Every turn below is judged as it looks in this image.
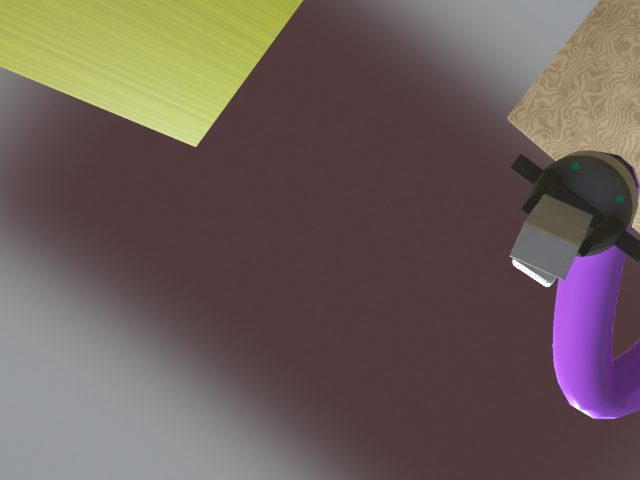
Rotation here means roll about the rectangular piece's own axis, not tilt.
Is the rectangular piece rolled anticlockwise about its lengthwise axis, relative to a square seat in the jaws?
Yes
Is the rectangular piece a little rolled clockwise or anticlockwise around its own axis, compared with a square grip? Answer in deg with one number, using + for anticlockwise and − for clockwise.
12
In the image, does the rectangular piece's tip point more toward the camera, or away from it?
Toward
